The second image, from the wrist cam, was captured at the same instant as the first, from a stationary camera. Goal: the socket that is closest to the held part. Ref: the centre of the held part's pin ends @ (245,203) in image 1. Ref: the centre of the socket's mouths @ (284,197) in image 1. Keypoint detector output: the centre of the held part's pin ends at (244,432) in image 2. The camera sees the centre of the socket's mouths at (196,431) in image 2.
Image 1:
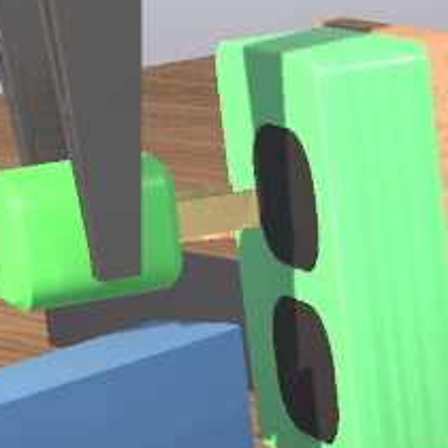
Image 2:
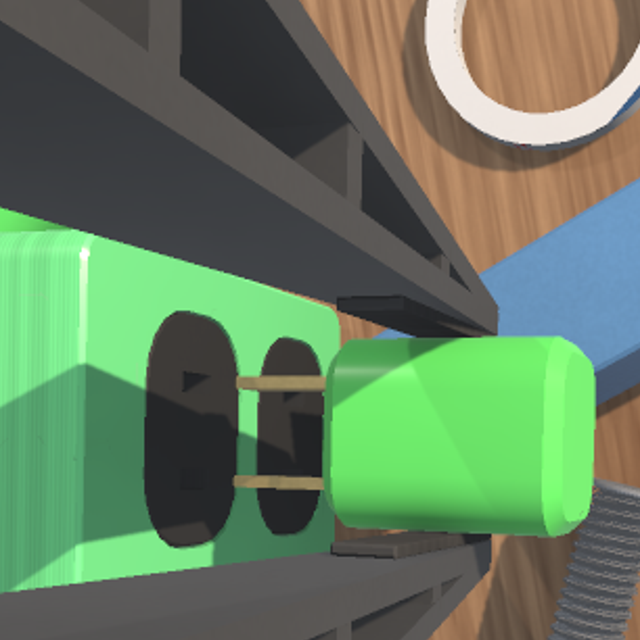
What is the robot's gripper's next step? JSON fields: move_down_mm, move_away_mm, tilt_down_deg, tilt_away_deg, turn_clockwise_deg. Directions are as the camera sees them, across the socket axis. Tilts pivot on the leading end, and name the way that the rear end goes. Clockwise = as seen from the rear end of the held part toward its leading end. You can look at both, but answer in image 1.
{"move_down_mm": 0.1, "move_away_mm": 0.0, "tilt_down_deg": 0, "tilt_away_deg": 0, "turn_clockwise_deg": 0}
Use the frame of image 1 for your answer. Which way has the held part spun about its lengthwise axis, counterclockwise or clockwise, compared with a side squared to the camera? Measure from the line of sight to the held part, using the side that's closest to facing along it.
clockwise
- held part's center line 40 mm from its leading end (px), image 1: (23,239)
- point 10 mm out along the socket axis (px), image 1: (230,206)
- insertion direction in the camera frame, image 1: [0.93, -0.18, 0.33]
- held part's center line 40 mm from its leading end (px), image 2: (543,437)
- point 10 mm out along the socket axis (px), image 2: (263,432)
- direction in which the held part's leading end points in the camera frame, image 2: [-0.94, -0.04, 0.33]
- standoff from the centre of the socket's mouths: 7 mm
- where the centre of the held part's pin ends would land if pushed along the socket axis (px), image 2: (195,431)
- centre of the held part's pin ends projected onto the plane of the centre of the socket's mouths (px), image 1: (284,197)
